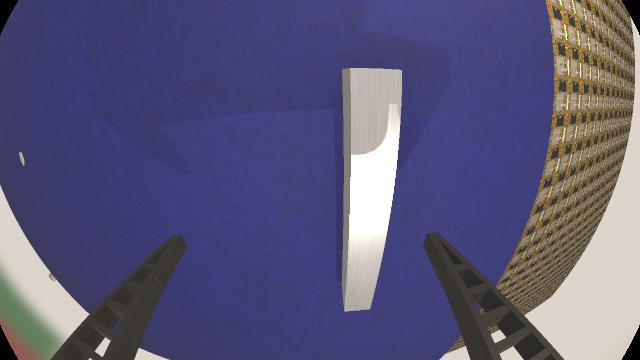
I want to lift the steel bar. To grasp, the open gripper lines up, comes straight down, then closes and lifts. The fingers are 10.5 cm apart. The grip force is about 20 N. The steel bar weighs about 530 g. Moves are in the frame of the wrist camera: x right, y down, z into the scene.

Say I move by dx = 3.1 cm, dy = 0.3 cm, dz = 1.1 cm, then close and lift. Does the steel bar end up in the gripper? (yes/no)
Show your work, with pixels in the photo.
Open fingertips: (255, 247) and (465, 235)
Their height above the table: 3.2 cm
Way in: clear.
Between the pads: nothing. They close 0.6 cm short of it.
Answer: no
